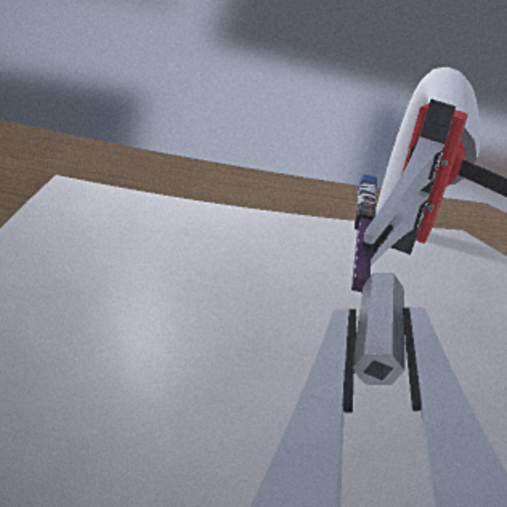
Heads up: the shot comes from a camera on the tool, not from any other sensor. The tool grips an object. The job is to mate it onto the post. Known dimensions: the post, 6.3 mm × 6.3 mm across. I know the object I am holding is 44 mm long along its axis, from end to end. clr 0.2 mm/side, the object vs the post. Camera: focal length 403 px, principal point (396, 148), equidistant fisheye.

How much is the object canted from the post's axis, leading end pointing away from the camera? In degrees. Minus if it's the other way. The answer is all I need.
2
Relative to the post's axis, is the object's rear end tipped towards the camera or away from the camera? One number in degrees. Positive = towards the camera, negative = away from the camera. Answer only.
2
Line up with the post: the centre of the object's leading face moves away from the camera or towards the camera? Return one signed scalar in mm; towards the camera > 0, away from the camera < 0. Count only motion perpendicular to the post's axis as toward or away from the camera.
-0.7
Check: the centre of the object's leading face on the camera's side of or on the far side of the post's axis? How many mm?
Camera's side, 0.7 mm
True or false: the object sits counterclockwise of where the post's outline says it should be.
False.
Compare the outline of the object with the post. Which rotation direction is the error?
Clockwise
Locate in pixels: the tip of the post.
(360, 285)
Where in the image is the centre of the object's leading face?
(383, 287)
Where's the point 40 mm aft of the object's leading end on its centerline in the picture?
(378, 360)
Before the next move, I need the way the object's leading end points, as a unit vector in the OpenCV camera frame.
[0.01, -0.26, 0.97]
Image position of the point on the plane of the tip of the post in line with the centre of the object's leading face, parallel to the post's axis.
(383, 284)
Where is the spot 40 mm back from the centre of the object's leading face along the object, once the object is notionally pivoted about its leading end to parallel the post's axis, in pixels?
(384, 363)
